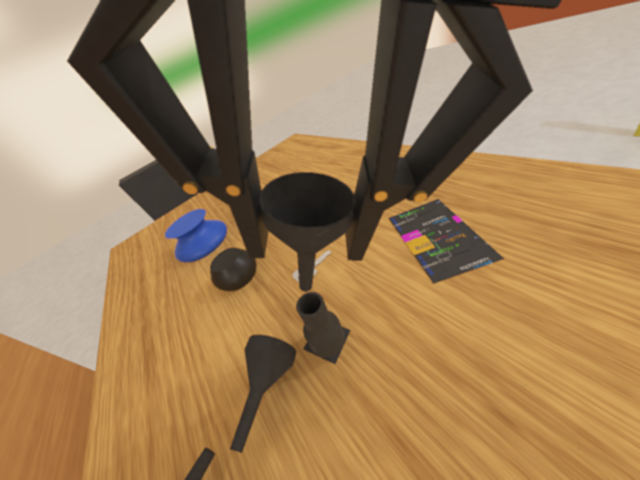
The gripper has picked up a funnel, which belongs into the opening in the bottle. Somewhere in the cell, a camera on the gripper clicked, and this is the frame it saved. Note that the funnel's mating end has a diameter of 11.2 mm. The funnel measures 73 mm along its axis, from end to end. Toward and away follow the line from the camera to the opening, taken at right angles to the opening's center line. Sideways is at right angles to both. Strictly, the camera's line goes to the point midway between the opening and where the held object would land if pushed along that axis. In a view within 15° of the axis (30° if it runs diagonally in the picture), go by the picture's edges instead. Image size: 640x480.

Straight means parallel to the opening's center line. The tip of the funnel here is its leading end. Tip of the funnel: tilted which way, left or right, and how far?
14.7° to the left

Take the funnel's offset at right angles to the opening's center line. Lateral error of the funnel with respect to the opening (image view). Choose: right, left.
Right

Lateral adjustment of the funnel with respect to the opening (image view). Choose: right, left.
Left
